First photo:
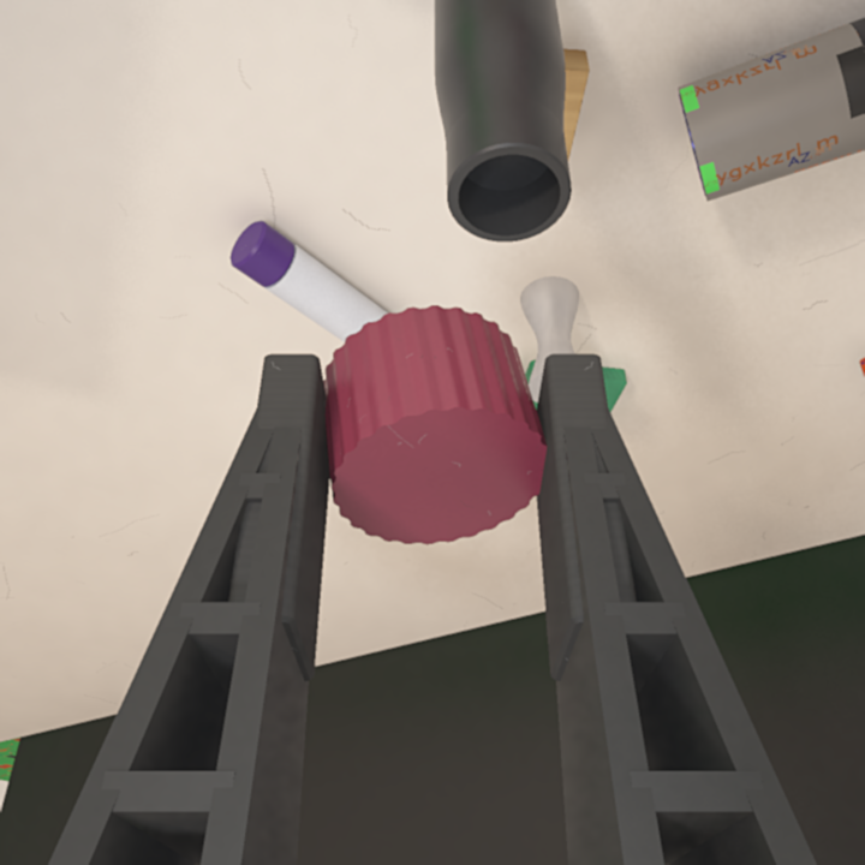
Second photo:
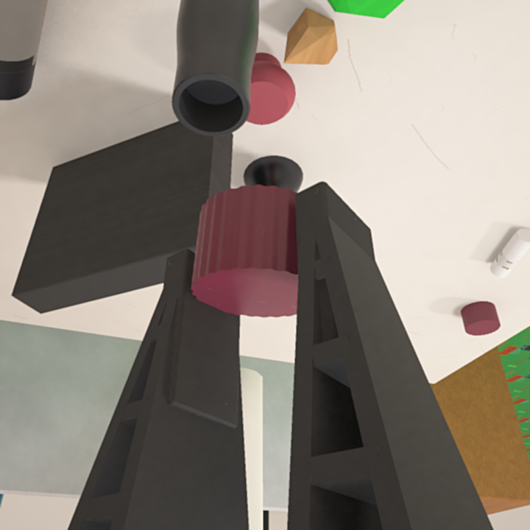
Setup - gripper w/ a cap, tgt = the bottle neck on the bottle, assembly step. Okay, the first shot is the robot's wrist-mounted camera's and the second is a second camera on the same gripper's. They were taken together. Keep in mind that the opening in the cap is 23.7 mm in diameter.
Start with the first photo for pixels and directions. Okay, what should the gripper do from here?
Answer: Swing the cap's rear end 9 degrees left and 6 degrees away from the camera, pivoting on its leading end. Shift the cap 14.8 mm right and 5.9 mm away from the camera. Then push it straight on.
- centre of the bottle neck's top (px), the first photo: (509, 197)
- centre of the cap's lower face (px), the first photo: (422, 382)
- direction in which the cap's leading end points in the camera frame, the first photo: [-0.15, -0.75, 0.64]
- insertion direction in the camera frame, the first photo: [0.00, -0.82, 0.57]
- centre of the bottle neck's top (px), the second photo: (211, 107)
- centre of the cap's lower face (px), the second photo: (263, 220)
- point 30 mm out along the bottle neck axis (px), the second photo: (204, 185)
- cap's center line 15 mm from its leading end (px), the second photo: (259, 281)
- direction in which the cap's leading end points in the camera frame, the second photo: [0.05, -0.91, 0.41]
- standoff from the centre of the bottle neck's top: 45.7 mm
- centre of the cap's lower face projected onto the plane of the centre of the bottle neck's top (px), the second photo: (263, 91)
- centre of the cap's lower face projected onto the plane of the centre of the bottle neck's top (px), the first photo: (424, 174)

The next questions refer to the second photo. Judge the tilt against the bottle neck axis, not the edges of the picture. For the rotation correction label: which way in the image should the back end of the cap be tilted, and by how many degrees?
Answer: Right, 2°

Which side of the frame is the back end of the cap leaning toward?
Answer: Left
